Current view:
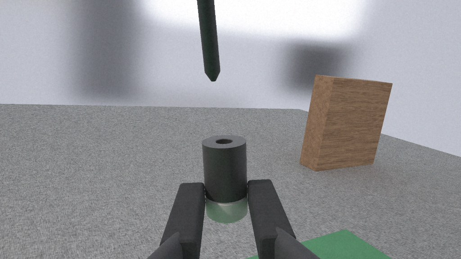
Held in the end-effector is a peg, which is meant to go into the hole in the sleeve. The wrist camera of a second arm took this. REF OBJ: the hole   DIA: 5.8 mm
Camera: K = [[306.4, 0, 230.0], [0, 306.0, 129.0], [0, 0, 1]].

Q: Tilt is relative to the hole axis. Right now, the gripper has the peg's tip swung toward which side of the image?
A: Right
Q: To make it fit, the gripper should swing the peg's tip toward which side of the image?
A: Left
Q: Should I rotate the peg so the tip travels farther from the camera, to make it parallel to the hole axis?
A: No
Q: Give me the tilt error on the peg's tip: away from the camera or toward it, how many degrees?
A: Away from the camera, 7°
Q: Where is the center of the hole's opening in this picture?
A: [224, 141]
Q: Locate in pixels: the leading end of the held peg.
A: [213, 80]
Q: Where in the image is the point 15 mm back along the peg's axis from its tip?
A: [208, 33]
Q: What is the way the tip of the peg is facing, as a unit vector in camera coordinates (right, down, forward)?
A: [0.08, 0.92, 0.39]
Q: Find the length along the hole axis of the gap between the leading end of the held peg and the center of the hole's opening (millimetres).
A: 21
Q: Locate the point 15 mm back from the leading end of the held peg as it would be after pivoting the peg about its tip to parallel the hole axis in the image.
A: [211, 33]
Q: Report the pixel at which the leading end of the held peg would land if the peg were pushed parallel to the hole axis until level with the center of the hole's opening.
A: [216, 141]
